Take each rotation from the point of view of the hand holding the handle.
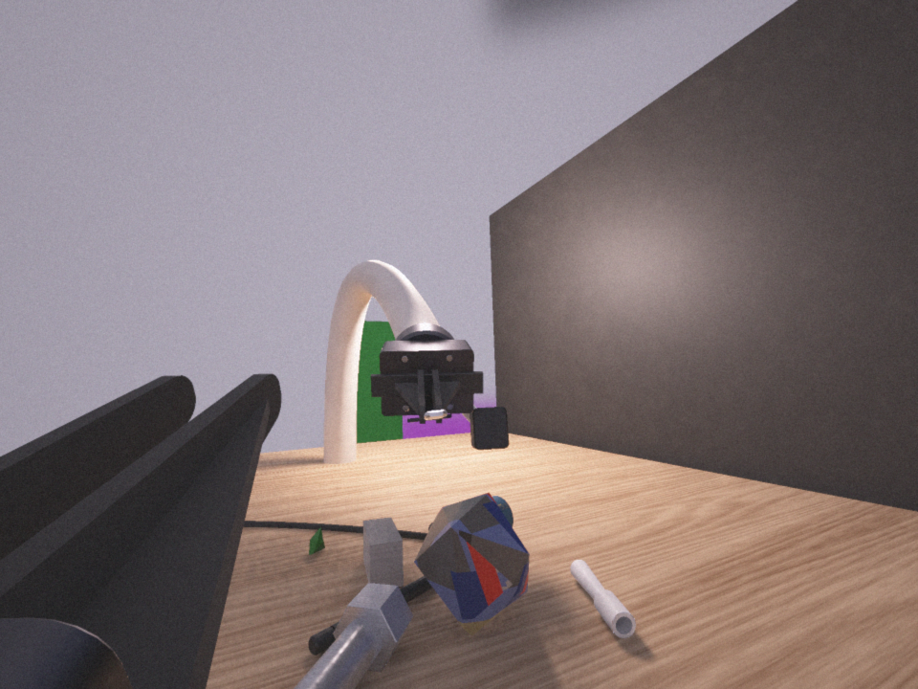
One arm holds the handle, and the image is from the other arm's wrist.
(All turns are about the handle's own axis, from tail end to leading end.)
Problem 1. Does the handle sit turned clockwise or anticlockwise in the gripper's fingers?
Clockwise
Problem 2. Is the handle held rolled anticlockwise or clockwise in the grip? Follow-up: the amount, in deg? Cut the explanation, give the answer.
Clockwise, 4 deg
